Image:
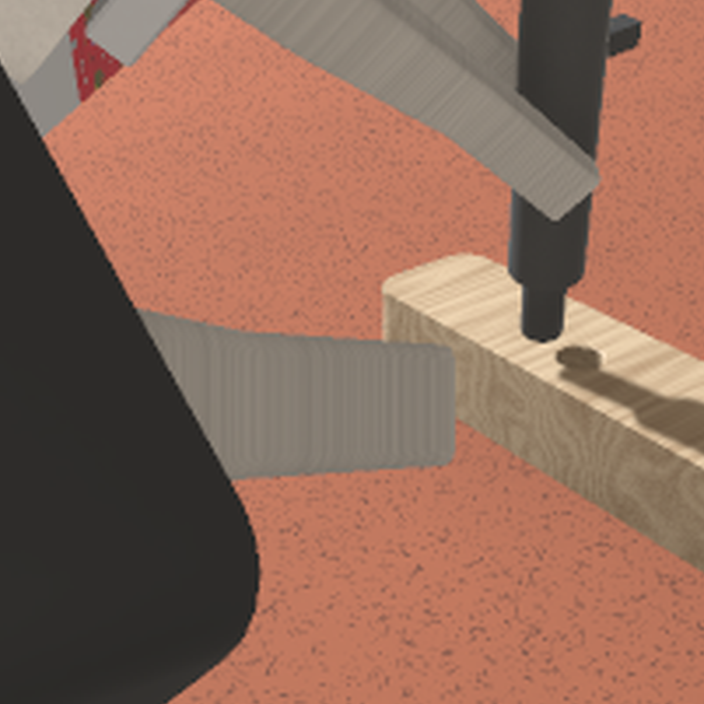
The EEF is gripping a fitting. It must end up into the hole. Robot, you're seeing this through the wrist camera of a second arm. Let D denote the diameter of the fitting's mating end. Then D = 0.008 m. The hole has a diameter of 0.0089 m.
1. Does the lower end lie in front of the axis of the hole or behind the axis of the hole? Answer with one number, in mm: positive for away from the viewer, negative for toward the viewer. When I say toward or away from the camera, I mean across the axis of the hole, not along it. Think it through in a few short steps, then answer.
Lower end at (541, 330), hole at (580, 357)
Gap along the axis ≈ 6.1 mm
Pushed straight in, it lands at (540, 358)
Its miss has a component of 3.3 px toward the viewer
Scale that way ≈ 2.57 px/mm
Offset = 3.3 / 2.57 = 1.3 mm
=> -1.3
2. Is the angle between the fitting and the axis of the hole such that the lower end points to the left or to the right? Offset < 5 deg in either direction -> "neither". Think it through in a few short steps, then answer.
Lower end at (541, 330)
50 mm back along its center line: (560, 81)
If it were straight, that would be at (551, 61)
The difference has a component of 10.3 px to the right
At about 6.21 px/mm, that's 10.3 / 6.21 = 1.7 mm
Its top leans asin(1.7 / 50) = 2° that way, so its lower end points to the left
=> neither
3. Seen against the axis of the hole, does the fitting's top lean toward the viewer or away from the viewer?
toward
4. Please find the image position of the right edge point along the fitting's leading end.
(563, 331)
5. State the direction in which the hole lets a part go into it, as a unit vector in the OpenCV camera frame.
[0.02, 0.85, 0.52]
